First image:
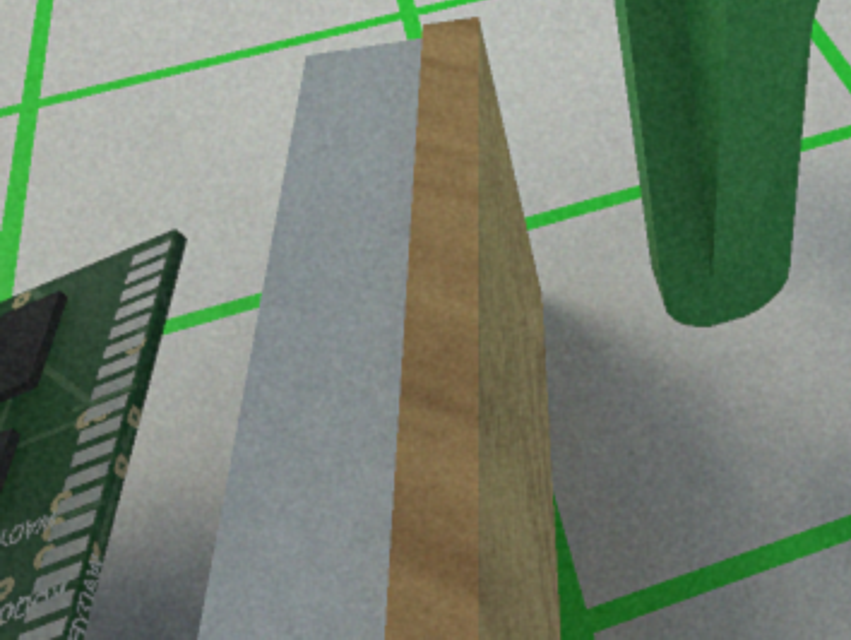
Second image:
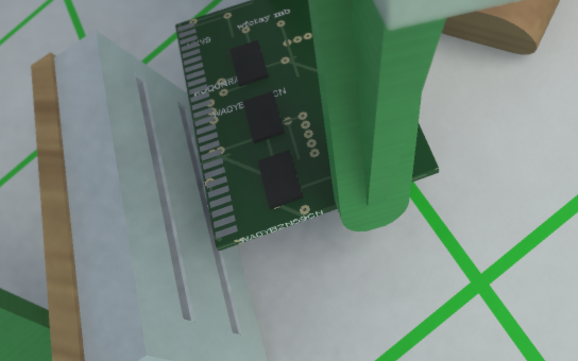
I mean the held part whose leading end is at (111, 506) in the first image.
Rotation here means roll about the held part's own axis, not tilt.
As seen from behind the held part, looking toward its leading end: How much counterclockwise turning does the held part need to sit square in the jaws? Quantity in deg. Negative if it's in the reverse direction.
-2

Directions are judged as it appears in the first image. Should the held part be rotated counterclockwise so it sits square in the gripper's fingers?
Yes

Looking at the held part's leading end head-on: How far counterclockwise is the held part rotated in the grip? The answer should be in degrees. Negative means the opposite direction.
-2

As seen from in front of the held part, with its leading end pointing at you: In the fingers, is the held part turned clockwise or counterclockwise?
Clockwise
